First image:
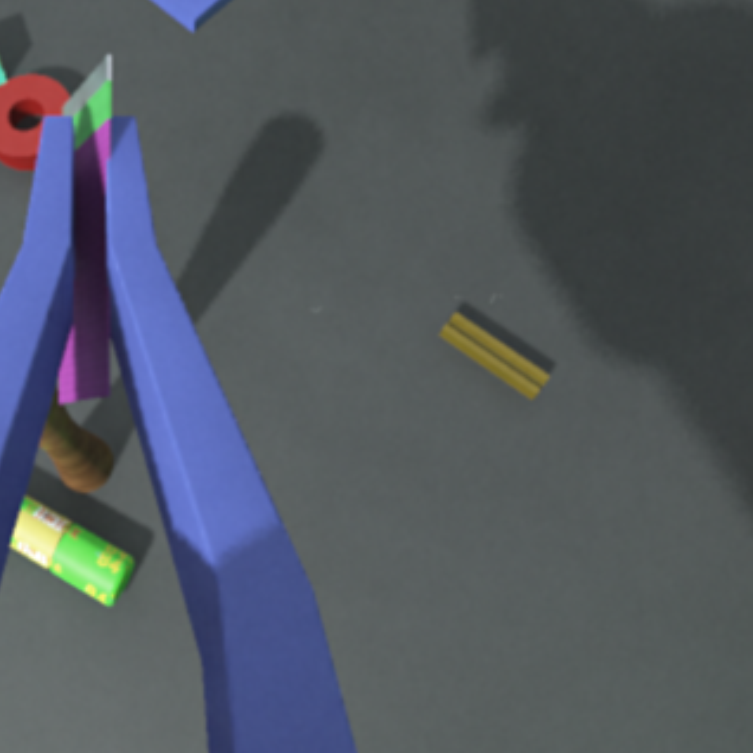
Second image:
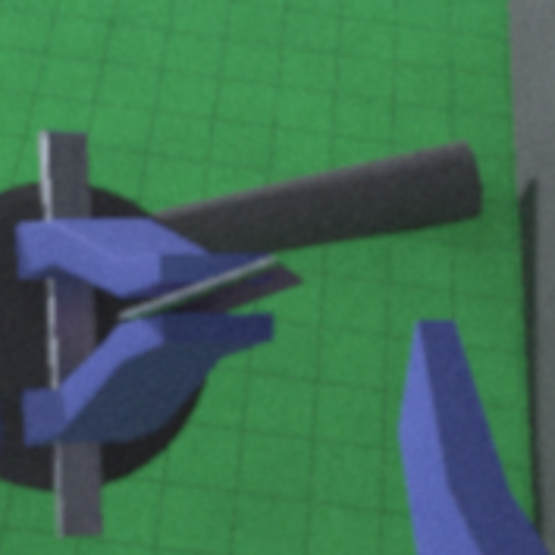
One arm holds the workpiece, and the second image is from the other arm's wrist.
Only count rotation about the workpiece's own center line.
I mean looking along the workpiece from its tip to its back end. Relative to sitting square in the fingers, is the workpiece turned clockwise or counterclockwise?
counterclockwise
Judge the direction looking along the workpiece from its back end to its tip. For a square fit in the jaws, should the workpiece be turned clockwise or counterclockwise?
counterclockwise
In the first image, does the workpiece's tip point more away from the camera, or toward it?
away
